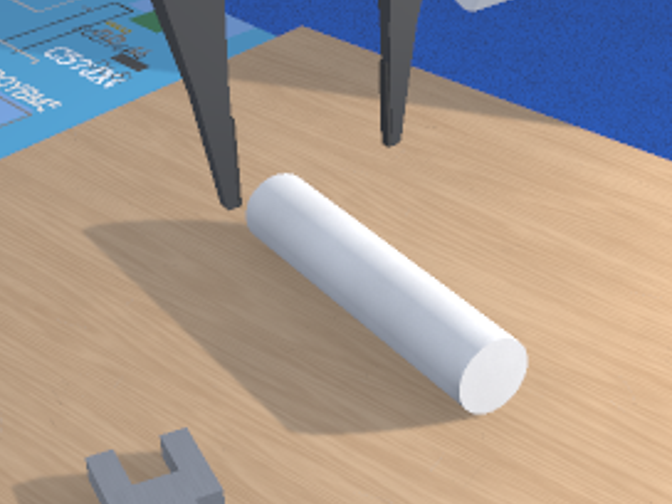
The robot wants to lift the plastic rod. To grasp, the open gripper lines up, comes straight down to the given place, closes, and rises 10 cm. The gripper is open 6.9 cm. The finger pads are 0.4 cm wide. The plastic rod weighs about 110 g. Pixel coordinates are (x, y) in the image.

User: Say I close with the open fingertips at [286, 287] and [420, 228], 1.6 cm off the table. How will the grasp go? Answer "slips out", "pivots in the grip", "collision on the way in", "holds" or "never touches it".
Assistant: holds
